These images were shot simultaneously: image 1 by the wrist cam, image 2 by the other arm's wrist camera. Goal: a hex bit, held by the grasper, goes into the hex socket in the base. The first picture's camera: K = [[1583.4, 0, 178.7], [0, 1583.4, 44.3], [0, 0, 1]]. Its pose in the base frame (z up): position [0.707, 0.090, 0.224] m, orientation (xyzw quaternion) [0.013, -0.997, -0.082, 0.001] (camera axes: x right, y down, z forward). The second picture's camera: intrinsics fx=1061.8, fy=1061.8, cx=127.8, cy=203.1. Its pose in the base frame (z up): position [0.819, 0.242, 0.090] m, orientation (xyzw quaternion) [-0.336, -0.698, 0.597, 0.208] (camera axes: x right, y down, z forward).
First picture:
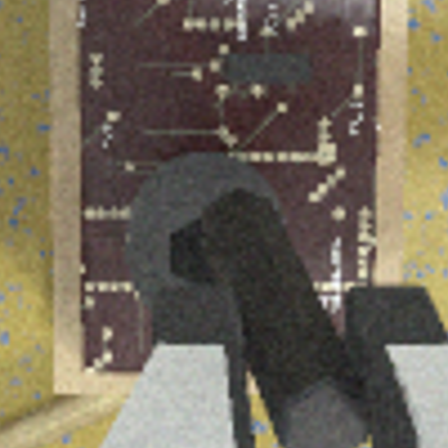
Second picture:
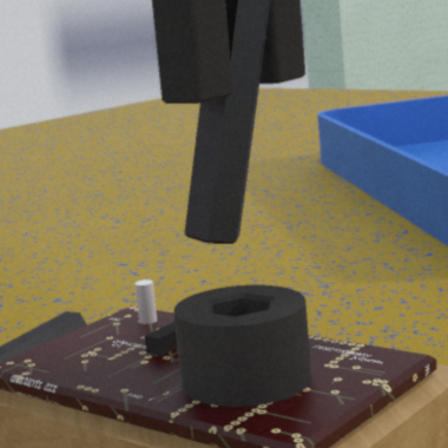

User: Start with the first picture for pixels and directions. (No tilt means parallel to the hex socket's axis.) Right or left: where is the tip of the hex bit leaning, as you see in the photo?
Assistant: left
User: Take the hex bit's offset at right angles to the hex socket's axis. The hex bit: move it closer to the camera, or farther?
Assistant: Farther
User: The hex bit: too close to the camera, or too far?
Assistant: Too close
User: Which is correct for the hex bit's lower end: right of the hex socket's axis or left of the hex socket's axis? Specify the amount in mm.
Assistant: right, 4 mm
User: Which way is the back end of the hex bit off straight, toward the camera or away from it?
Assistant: Away from the camera, by 10°.
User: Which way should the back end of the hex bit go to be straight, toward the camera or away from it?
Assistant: Toward the camera, by 10°.
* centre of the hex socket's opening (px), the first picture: (207, 254)
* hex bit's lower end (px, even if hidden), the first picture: (236, 222)
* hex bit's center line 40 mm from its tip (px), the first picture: (318, 409)
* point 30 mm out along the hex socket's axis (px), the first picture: (212, 342)
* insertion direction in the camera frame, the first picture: [0.00, -0.16, 0.99]
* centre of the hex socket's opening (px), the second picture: (239, 304)
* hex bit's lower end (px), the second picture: (211, 238)
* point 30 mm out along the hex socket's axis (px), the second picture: (220, 104)
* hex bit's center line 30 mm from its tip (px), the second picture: (236, 41)
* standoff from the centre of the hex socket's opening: 9 mm
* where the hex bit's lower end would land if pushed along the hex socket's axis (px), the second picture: (217, 293)
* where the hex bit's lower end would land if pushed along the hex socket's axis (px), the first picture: (233, 201)
